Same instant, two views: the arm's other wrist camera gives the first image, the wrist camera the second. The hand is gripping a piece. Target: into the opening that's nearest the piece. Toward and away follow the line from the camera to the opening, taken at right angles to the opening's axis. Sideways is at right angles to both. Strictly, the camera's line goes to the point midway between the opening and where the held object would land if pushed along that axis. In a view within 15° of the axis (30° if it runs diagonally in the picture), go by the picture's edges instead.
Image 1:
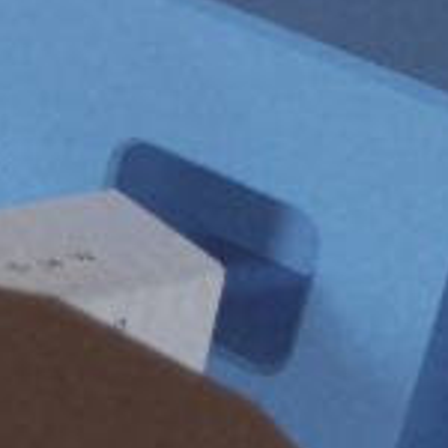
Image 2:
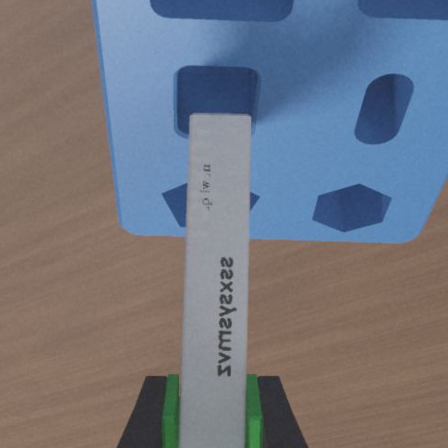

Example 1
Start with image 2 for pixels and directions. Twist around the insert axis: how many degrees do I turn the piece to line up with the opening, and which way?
2°, clockwise

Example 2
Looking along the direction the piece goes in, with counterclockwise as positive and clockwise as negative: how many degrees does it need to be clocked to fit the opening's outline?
-2°

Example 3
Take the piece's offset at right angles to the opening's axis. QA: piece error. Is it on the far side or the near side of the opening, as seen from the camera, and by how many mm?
Far side, 0.6 mm

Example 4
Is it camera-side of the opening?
No.

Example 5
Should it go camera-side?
Yes.

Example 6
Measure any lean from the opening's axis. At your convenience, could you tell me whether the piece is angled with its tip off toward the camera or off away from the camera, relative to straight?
Toward

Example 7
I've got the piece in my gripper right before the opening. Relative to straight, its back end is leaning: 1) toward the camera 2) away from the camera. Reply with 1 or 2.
2

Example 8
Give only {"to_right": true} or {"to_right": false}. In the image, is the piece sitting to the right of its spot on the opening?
{"to_right": true}

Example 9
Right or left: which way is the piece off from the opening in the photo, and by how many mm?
Right, 1.0 mm
